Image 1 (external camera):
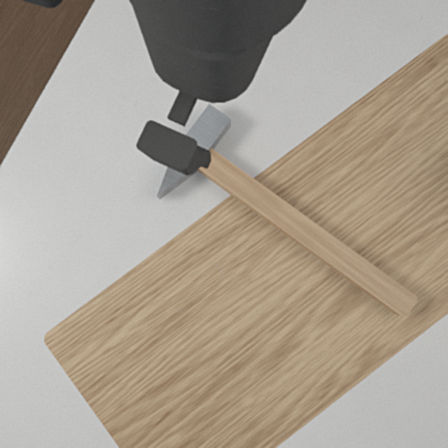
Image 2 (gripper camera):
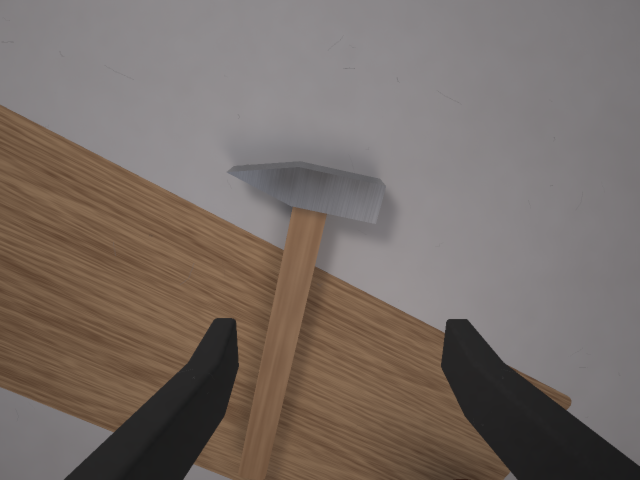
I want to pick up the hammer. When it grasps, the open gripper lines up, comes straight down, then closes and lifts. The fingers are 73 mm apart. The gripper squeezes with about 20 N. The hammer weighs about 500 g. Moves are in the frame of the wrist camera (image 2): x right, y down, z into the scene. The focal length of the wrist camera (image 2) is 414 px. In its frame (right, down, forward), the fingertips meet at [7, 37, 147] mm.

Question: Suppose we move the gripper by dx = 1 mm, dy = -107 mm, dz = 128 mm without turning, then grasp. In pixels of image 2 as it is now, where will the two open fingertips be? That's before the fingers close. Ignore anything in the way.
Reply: [277, 134] and [387, 135]

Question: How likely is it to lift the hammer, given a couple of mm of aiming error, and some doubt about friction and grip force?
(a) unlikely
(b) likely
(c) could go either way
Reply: a

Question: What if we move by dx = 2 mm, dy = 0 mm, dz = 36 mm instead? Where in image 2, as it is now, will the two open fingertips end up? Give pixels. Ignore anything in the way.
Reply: [258, 323] and [424, 324]

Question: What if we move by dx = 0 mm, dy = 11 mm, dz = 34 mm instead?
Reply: [253, 350] and [420, 350]

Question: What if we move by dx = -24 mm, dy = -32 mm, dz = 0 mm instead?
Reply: [168, 253] and [375, 254]

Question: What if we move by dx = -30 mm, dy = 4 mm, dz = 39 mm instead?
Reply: [187, 331] and [350, 331]

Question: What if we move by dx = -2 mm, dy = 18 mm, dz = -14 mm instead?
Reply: [222, 412] and [450, 412]

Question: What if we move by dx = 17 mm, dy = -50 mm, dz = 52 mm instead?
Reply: [295, 212] and [447, 213]

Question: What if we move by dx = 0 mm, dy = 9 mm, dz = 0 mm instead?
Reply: [237, 369] and [443, 369]

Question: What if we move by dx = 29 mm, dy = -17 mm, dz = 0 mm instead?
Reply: [319, 297] and [525, 297]
